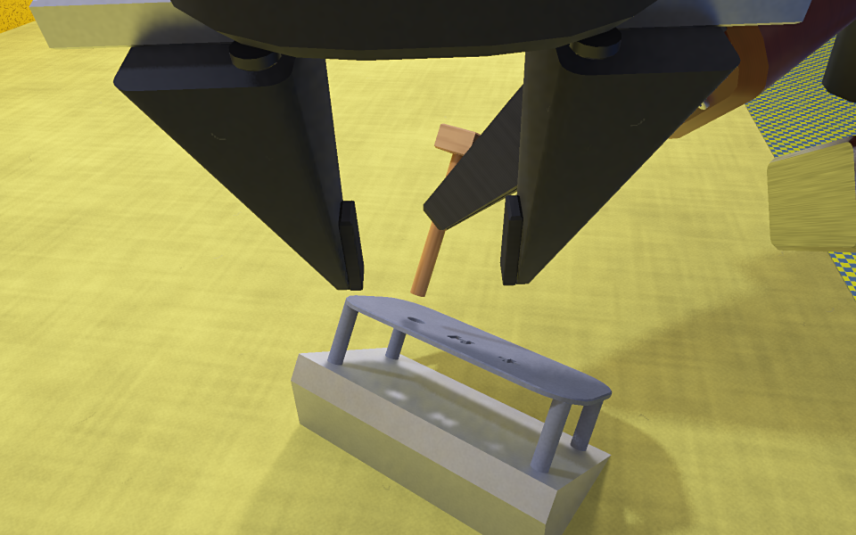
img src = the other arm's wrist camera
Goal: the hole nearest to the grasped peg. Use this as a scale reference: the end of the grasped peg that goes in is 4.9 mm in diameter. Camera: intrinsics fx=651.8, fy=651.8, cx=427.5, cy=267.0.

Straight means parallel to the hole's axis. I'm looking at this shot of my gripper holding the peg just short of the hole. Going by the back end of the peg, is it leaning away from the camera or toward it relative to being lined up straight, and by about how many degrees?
Toward the camera, 3°
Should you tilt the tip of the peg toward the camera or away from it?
toward
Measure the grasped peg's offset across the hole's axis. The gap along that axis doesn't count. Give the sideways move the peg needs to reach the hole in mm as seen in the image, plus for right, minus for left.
+2 mm
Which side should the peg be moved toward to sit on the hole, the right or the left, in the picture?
right
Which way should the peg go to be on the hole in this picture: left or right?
right
